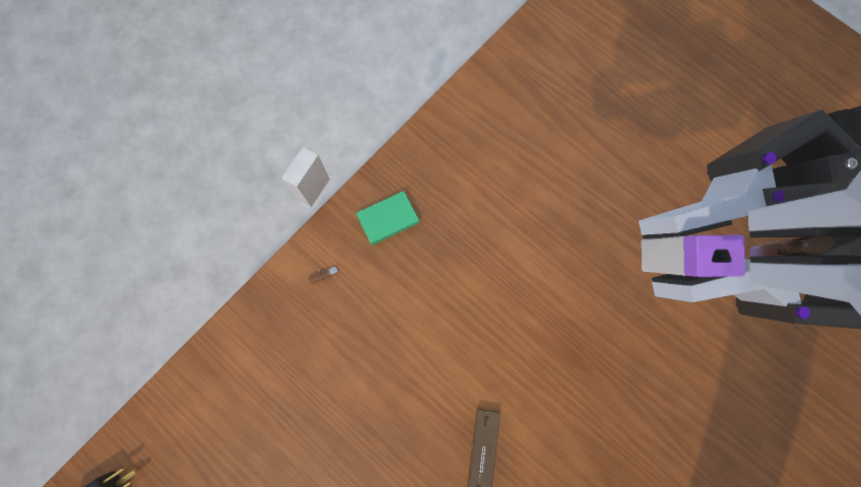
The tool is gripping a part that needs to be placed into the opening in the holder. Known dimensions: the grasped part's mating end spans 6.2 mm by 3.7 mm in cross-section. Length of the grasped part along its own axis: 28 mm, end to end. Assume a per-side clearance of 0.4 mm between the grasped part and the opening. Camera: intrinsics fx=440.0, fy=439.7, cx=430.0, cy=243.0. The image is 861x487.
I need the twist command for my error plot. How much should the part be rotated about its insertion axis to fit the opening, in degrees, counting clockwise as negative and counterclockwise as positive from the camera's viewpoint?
-16°
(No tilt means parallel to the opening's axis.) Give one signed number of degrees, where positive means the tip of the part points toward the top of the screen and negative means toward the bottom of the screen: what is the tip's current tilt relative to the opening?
-4
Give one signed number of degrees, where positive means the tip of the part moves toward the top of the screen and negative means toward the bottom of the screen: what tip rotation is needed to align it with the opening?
4
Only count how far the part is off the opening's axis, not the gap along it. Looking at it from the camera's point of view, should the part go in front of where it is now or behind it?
front
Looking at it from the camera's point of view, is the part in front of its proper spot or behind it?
behind
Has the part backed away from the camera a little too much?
Yes
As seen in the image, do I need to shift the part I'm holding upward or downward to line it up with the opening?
downward
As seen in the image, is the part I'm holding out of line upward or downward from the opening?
upward
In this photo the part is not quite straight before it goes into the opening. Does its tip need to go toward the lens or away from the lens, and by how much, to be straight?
Toward the lens, 8°
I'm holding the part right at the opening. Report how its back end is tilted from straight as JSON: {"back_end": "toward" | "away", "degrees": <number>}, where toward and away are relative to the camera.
{"back_end": "toward", "degrees": 8}
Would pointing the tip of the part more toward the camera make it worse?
No
